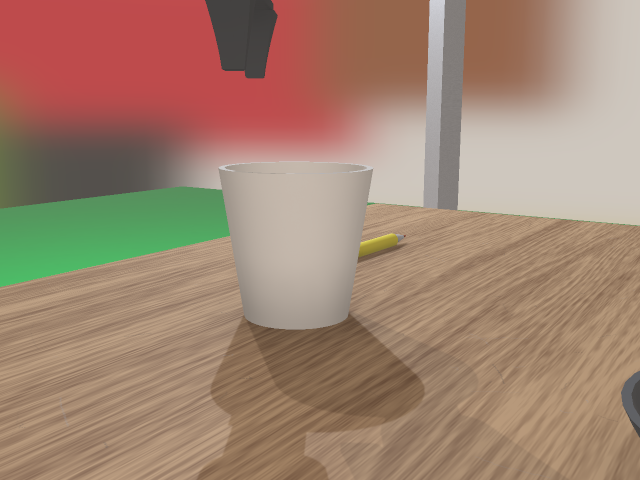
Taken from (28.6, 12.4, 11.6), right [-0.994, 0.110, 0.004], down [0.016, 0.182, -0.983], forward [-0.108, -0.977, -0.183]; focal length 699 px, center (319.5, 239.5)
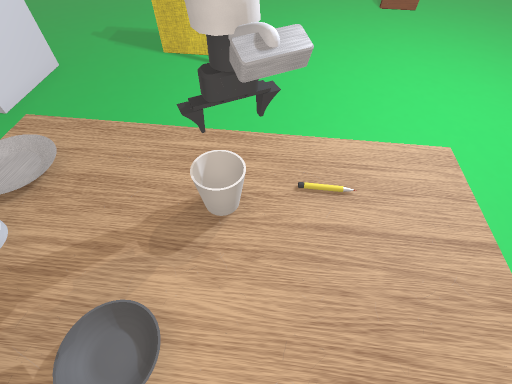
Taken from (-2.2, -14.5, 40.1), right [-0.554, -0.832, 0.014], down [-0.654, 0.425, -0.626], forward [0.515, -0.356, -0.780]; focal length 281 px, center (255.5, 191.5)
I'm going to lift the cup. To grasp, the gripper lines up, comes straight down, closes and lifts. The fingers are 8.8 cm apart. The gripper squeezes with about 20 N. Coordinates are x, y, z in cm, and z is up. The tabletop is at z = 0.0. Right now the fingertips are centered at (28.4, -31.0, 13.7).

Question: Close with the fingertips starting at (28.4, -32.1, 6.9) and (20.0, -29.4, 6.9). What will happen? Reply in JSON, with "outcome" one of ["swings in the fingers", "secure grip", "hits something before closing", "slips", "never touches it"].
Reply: {"outcome": "slips"}
